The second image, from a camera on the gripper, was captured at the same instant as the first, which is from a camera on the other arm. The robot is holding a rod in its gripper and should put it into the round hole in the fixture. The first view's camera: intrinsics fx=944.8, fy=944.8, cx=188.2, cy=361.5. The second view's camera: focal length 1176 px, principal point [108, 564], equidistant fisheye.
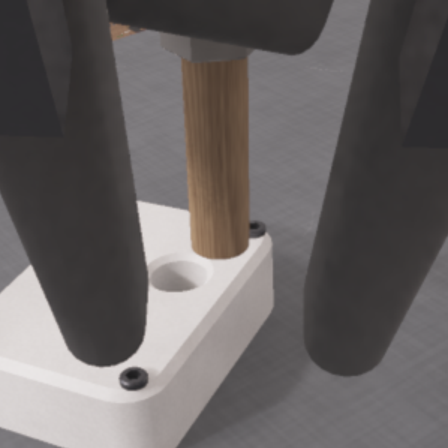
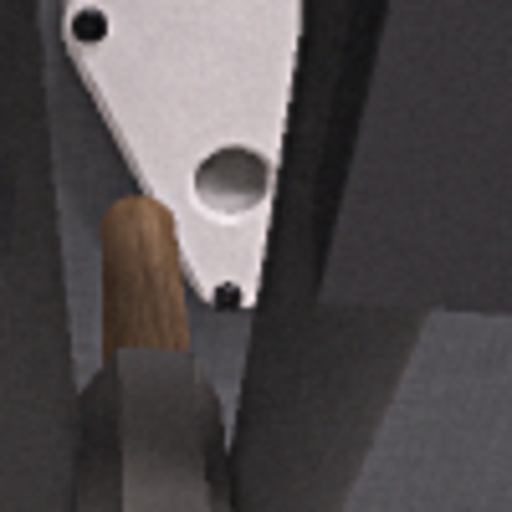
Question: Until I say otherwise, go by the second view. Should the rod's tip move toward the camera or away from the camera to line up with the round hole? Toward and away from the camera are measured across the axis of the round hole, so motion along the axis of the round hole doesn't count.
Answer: Away
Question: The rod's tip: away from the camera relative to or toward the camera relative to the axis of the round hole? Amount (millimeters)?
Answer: Toward, 3.6 mm
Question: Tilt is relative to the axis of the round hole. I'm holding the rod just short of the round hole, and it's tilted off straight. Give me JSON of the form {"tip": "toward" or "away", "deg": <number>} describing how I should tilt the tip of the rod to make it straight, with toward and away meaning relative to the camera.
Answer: {"tip": "away", "deg": 1.6}
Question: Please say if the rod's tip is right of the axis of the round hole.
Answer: No
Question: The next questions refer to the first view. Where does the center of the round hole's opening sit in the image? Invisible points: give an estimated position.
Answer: [178, 271]
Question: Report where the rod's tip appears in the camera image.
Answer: [220, 244]
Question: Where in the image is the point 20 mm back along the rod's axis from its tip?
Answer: [217, 156]
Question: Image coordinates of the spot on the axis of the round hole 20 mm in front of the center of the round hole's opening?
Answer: [170, 195]
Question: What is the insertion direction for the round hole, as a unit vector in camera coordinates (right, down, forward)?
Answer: [0.08, 0.77, 0.64]
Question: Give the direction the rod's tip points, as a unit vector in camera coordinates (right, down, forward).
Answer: [0.05, 0.78, 0.63]
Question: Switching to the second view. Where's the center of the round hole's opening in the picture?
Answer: [232, 185]
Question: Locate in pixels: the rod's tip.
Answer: [138, 227]
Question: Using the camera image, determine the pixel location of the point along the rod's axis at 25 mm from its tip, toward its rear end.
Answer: [144, 319]
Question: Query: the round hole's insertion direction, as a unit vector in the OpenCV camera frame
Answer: [-0.03, -0.73, 0.68]
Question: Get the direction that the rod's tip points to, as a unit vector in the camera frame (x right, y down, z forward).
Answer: [-0.02, -0.75, 0.66]
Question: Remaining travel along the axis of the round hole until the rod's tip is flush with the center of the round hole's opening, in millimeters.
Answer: 15.6 mm
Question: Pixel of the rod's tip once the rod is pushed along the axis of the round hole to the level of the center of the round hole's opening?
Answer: [134, 182]
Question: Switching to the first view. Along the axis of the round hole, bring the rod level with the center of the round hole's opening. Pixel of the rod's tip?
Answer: [224, 304]
